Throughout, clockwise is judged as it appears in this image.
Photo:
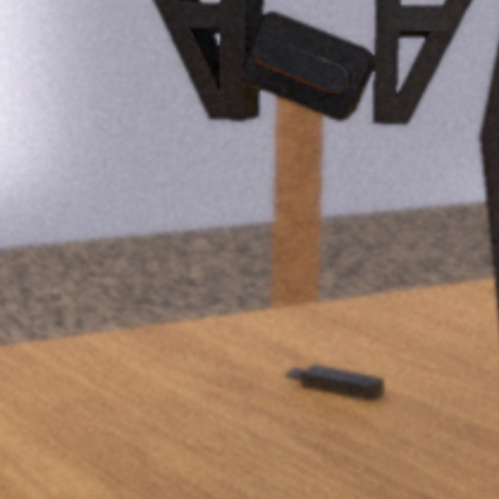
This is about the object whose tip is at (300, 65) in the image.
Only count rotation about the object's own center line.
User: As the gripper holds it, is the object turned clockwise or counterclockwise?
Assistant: clockwise

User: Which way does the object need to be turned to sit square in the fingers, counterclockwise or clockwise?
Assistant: counterclockwise
